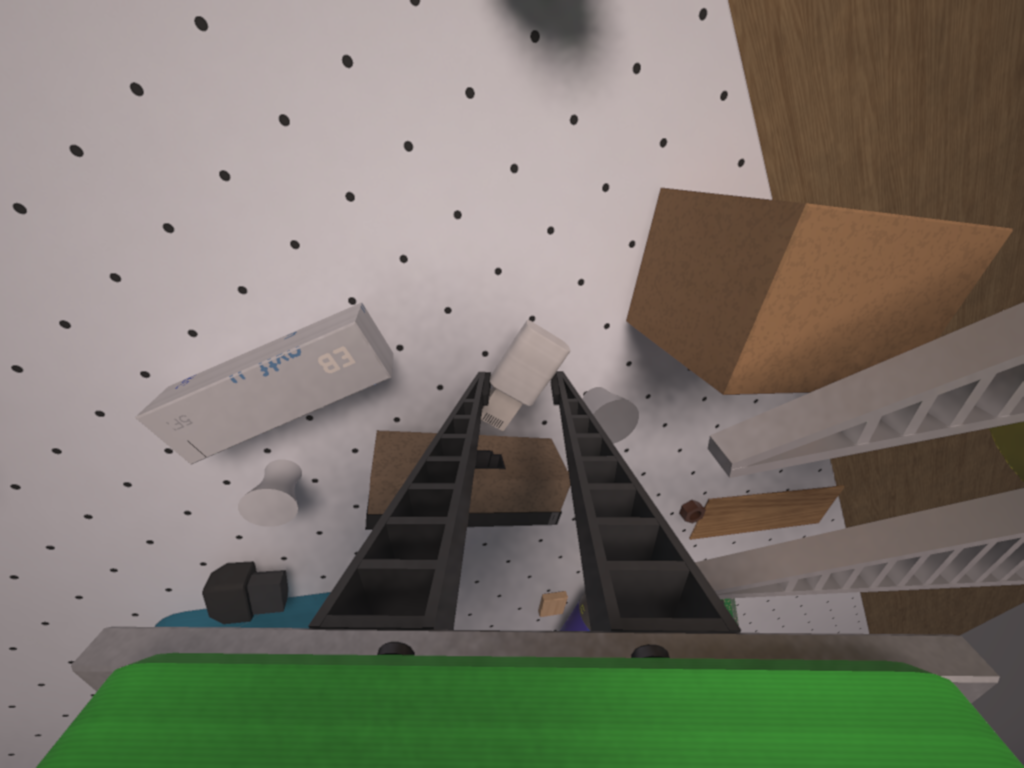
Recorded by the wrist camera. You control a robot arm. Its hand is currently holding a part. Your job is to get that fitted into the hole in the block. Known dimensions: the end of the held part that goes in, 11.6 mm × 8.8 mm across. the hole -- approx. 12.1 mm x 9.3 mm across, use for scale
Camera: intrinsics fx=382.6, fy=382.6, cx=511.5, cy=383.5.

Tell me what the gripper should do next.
Tilt the part's rear end 19 degrees to the left and 5 degrees nearer to the camera, pivoting on its leading end. Roll it 14 degrees anticlockwise, as seen from its rear end. Move the part 2.2 mm to the right and 7.1 mm nearer to the camera. Then guide it straight in.

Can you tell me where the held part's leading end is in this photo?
(490, 420)

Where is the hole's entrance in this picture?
(486, 461)

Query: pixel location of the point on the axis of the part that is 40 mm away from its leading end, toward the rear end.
(547, 336)

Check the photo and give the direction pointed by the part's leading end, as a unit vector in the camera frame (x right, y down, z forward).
[-0.53, 0.78, 0.35]

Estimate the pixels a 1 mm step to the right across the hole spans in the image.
2.6

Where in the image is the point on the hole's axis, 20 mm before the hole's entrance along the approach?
(496, 418)

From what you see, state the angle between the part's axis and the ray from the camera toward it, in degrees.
63 degrees

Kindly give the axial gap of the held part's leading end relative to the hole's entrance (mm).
14.0 mm

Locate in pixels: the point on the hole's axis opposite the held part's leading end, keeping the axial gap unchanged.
(493, 432)

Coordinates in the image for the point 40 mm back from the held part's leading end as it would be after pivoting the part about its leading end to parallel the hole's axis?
(512, 324)

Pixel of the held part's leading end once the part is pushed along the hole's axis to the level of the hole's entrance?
(483, 448)

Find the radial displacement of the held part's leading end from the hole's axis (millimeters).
7.5 mm
